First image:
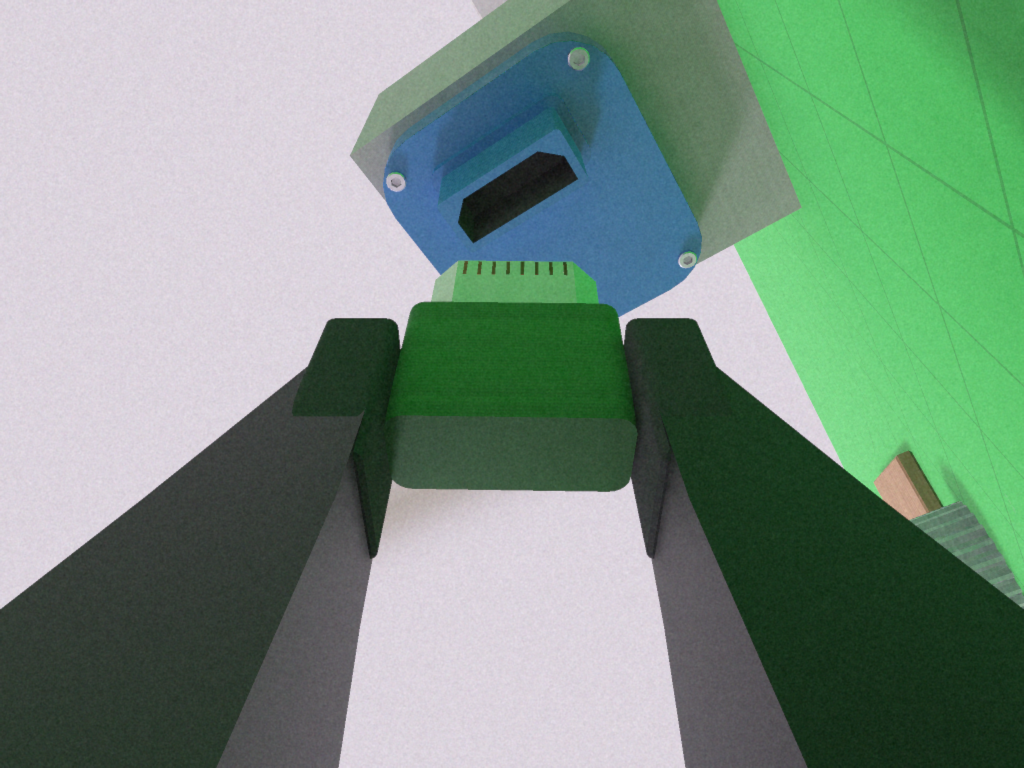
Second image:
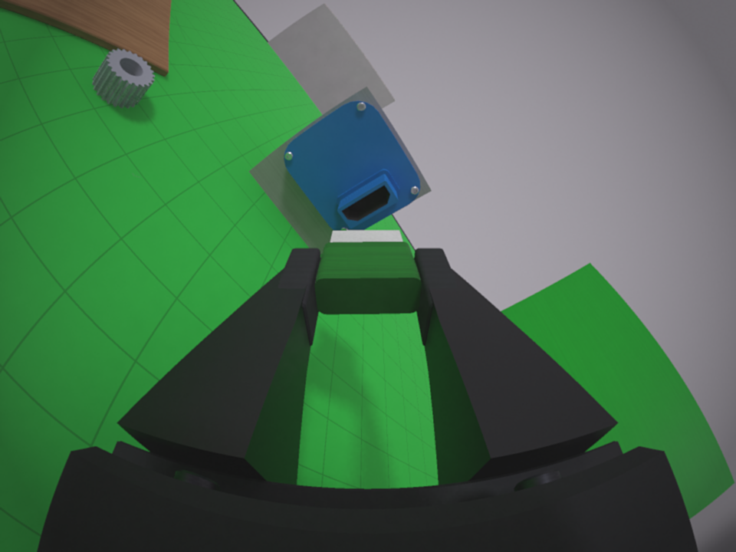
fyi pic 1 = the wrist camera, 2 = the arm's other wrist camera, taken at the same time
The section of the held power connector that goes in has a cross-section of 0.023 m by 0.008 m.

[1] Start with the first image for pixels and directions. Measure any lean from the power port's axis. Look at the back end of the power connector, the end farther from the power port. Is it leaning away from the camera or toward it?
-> Away

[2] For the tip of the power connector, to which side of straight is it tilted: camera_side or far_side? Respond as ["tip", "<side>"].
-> ["tip", "camera_side"]

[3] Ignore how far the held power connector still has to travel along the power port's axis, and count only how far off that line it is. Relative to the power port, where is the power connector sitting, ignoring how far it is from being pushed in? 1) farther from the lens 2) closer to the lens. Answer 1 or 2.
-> 2

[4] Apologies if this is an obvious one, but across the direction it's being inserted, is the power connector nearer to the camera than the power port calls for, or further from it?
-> nearer

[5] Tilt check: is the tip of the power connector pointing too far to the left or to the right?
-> right

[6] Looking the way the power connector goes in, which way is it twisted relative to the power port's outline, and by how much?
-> Clockwise, 33°

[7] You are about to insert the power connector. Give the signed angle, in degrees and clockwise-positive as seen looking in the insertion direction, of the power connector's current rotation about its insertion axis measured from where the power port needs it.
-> +33°
